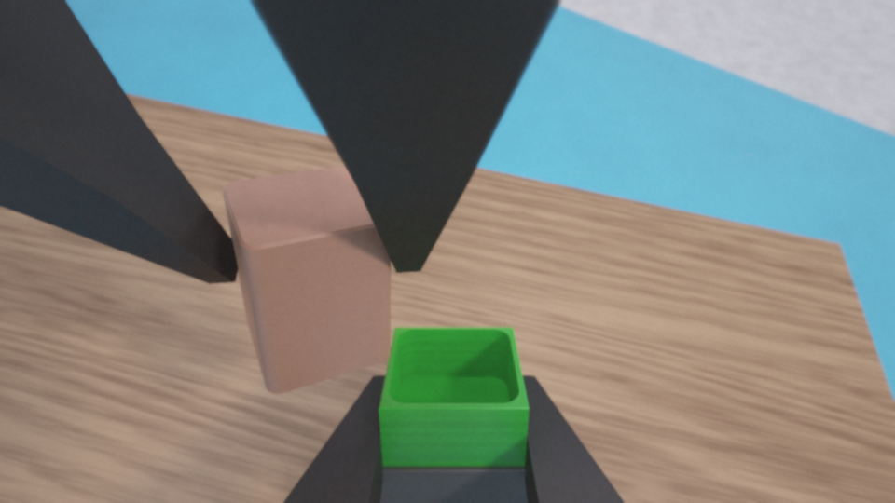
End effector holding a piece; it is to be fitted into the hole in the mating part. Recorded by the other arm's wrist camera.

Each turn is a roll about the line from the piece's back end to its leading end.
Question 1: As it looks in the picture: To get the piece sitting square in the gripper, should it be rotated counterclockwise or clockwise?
clockwise
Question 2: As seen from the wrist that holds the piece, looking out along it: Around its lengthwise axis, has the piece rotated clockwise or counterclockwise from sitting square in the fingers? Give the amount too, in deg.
28° counterclockwise
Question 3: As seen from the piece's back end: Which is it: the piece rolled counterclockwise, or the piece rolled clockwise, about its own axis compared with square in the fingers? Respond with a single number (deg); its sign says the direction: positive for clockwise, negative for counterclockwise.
-28
